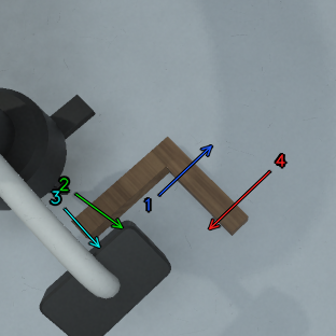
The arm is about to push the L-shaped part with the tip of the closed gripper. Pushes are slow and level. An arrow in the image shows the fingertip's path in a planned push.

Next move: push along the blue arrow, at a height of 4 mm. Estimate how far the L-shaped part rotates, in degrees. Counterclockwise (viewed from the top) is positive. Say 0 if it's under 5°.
0
